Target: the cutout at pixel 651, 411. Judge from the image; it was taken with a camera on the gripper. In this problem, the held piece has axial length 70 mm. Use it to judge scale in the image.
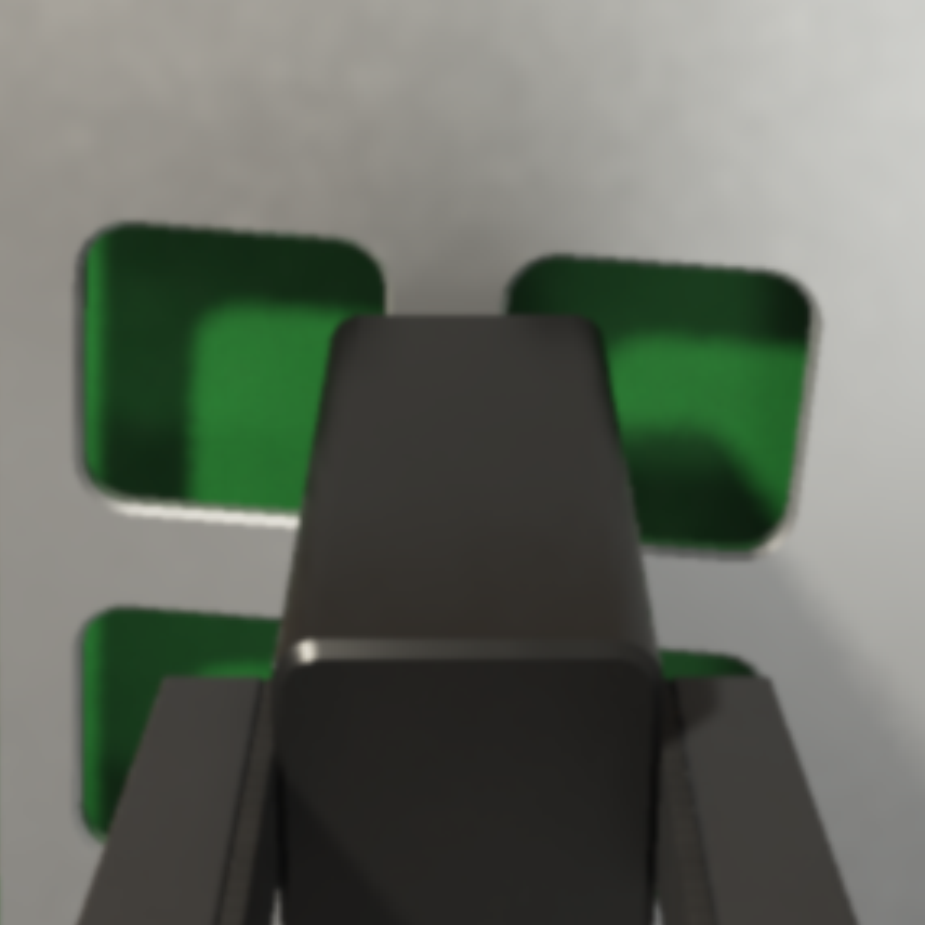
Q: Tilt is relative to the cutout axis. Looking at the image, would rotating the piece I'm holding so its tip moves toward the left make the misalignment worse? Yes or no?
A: Yes
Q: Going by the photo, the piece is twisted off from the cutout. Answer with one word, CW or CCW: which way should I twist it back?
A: CW
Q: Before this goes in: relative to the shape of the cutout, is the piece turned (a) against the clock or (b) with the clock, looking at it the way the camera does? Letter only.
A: a
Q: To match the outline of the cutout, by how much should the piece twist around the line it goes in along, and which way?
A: Clockwise, 4°.
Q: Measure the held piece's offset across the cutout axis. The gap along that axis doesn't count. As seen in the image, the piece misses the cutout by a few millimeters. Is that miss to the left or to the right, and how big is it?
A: To the left, 21.1 mm
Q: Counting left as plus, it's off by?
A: 21.1 mm
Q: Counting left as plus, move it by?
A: -21.1 mm
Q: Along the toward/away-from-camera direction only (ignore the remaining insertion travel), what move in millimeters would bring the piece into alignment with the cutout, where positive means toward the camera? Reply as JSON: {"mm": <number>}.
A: {"mm": 0.6}
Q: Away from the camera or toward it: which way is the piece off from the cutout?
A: away
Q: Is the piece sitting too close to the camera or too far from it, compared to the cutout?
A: Too far
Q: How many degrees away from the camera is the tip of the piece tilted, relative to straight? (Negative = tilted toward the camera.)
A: -2°
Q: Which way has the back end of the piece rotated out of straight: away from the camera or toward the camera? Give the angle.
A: Away from the camera, 2°
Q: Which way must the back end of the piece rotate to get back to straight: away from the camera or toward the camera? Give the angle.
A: Toward the camera, 2°
